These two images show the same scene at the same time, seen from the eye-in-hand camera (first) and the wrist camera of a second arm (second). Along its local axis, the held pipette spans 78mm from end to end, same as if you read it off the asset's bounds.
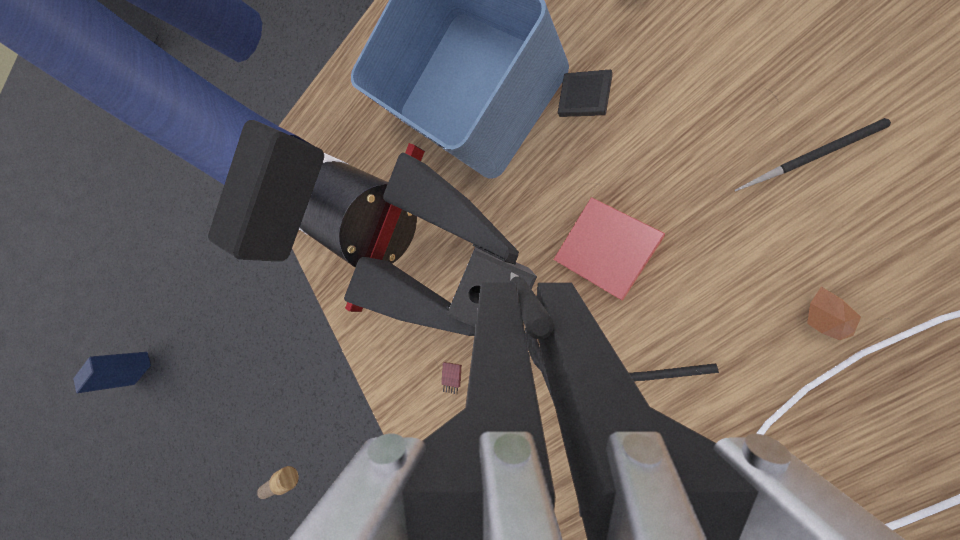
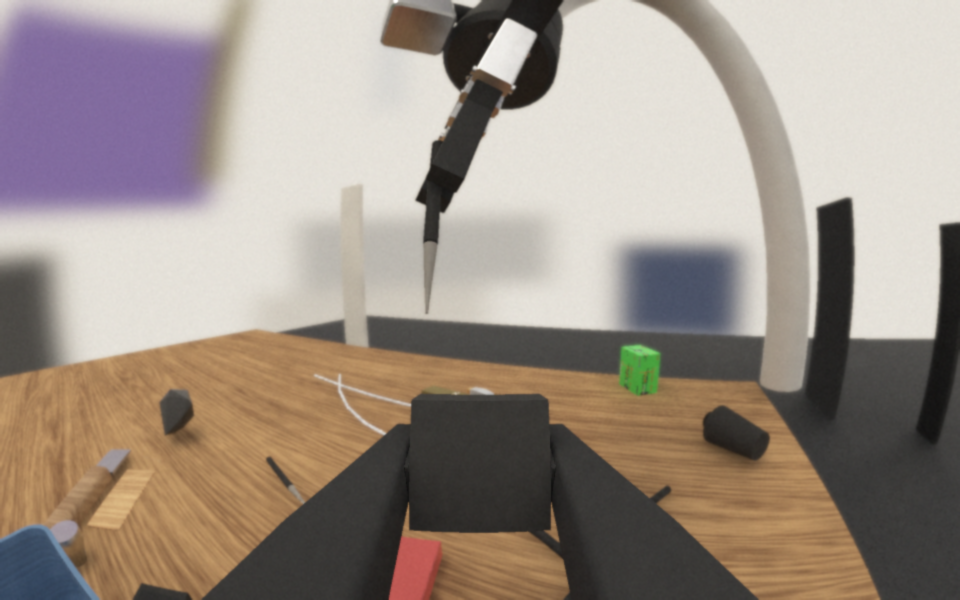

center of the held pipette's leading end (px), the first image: (512, 273)
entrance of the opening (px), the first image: (477, 294)
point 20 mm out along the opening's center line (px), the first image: (476, 303)
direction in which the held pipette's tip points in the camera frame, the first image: [0.00, -0.13, 0.99]
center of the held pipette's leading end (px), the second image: (426, 313)
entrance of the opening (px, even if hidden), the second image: (485, 398)
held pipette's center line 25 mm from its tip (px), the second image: (430, 247)
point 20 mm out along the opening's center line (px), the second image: (485, 331)
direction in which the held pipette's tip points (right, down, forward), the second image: [0.01, 0.93, -0.38]
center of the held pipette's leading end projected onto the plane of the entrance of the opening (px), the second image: (423, 400)
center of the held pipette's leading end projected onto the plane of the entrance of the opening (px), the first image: (507, 265)

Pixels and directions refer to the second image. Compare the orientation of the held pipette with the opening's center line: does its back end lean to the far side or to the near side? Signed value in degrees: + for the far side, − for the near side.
0

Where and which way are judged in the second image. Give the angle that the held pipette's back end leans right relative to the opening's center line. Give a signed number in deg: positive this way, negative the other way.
0

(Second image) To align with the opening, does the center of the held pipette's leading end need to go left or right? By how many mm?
18 mm right

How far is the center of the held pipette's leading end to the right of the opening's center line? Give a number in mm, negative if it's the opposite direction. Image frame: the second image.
-18

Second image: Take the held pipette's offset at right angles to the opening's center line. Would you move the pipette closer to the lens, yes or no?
Yes

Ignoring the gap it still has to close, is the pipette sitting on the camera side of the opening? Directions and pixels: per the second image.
No

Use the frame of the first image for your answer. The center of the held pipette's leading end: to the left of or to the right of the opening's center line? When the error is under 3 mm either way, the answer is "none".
right

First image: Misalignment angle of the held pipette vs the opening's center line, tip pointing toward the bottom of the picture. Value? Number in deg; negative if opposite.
0
